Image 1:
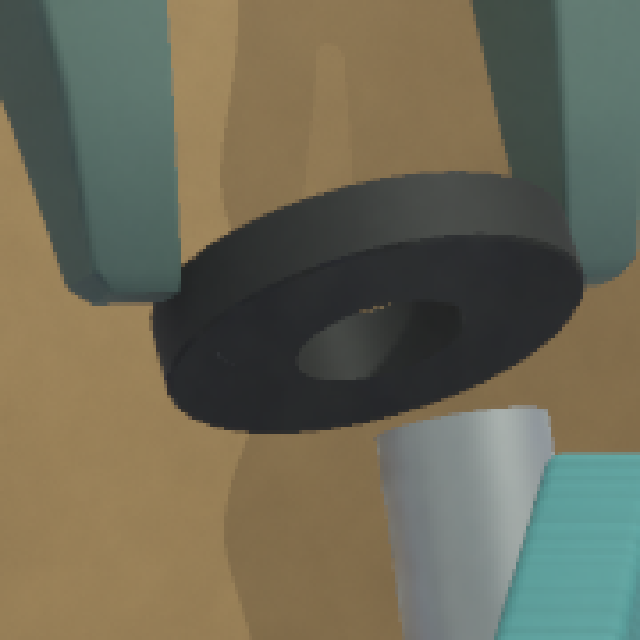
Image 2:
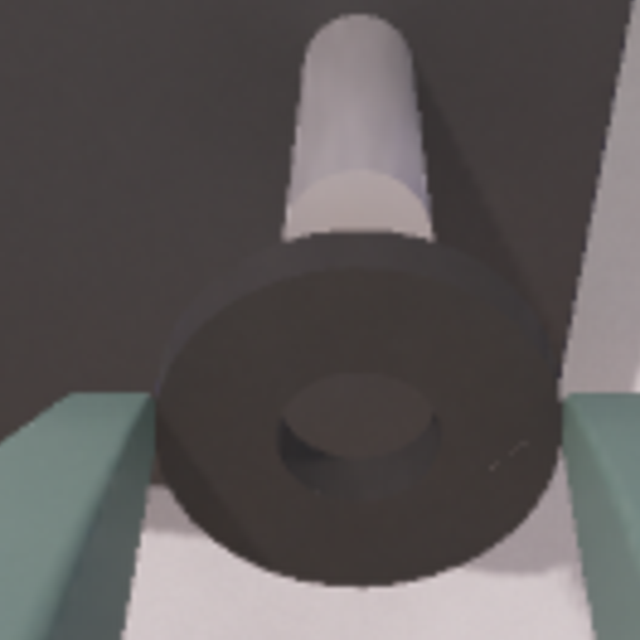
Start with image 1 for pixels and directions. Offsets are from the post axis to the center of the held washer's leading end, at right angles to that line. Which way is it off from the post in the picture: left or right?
Left
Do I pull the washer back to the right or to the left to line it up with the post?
right
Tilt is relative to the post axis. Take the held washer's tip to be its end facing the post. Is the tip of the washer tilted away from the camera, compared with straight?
No
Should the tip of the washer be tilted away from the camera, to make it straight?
Yes
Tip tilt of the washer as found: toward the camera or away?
As found, the tip is tilted 13.0° toward the camera.
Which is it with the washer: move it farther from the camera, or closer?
Move it closer to the camera, 8.6 mm.
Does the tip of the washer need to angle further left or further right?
Further left
